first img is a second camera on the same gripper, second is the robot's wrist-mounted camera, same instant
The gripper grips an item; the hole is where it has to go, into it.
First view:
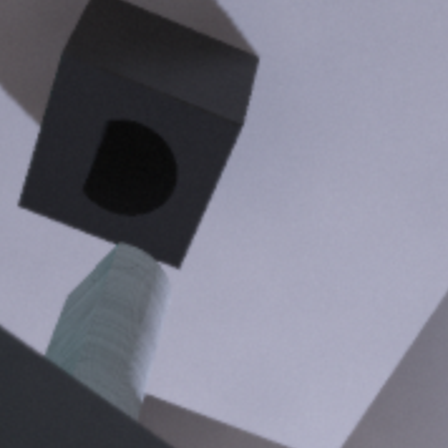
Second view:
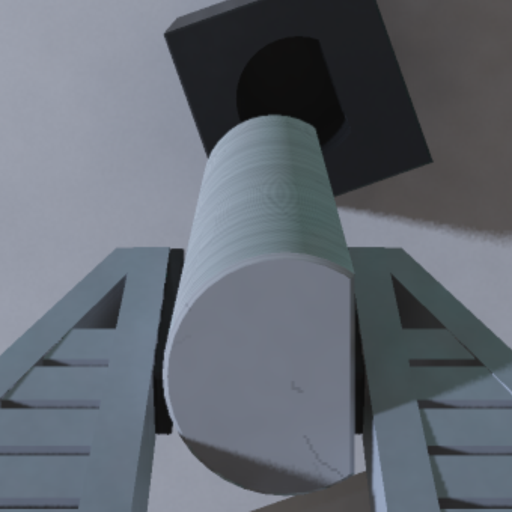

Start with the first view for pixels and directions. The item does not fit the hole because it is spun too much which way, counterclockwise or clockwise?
clockwise
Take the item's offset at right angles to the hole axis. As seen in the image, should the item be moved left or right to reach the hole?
Left
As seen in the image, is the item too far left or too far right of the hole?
Too far right
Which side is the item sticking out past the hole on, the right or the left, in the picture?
right
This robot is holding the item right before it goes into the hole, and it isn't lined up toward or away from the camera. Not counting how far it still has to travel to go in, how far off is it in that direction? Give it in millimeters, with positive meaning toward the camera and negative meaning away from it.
+2.1 mm
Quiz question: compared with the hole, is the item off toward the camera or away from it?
Toward it
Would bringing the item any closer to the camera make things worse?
Yes
